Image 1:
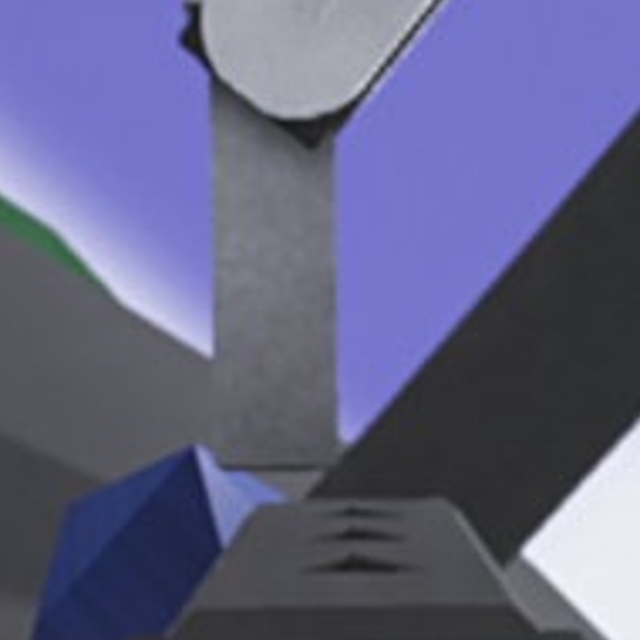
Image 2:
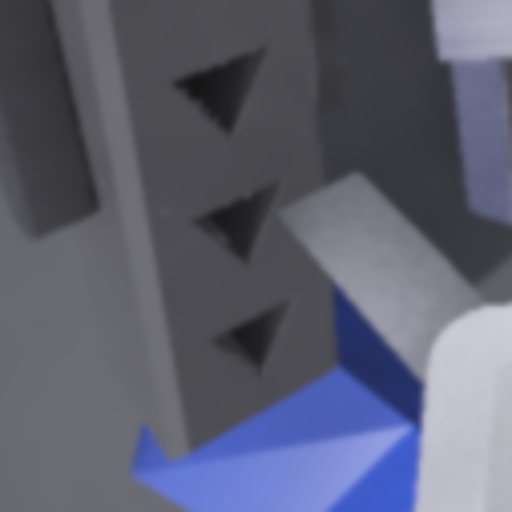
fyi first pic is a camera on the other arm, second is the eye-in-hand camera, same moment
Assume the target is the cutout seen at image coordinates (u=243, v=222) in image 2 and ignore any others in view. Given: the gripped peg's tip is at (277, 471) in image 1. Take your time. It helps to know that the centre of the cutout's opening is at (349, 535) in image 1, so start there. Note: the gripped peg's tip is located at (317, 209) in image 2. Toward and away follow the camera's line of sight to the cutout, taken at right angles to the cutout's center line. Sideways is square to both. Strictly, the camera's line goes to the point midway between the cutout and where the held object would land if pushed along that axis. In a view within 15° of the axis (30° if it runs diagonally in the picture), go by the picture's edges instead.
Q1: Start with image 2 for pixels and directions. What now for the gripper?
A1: Swing the gripped peg's back end 4° nearer to the camera, pivoting on its leading end. Shift the gripped peg 7 mm to the left. Then slide it straight in.
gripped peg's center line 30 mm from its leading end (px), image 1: (273, 132)
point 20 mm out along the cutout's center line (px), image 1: (346, 314)
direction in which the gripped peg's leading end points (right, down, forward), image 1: [0.01, 1.00, 0.01]
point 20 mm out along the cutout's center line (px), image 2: (337, 327)
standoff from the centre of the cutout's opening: 6 mm
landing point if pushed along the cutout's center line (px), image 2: (289, 180)
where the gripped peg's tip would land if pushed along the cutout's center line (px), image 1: (278, 540)
